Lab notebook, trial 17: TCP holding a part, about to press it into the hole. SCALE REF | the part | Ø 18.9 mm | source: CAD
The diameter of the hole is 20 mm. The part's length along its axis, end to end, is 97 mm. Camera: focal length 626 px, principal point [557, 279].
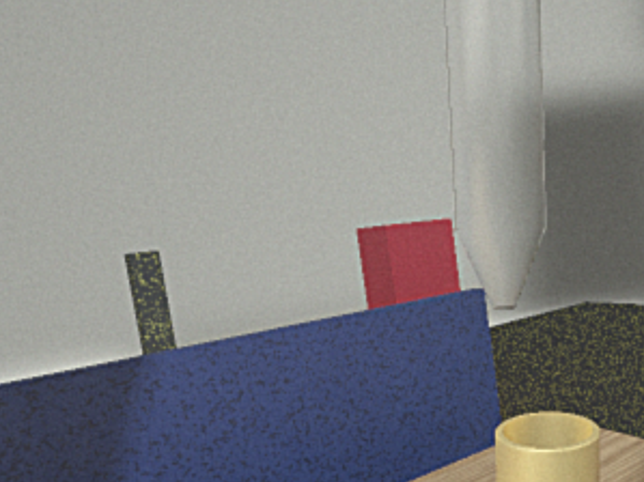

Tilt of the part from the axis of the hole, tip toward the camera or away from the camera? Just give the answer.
Away
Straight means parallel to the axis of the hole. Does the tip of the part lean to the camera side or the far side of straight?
It leans to the far side, by 3°.
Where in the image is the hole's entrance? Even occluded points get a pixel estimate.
[547, 429]
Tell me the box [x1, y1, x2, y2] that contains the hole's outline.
[502, 413, 593, 447]
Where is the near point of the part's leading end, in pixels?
[503, 310]
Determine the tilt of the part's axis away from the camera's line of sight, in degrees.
77
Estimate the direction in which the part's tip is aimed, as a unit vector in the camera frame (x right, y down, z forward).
[0.02, 0.98, 0.18]
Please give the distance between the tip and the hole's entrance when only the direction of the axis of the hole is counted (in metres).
0.0275
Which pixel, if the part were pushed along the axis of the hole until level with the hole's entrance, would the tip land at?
[506, 431]
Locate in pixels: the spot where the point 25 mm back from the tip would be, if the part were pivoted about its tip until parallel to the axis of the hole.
[501, 189]
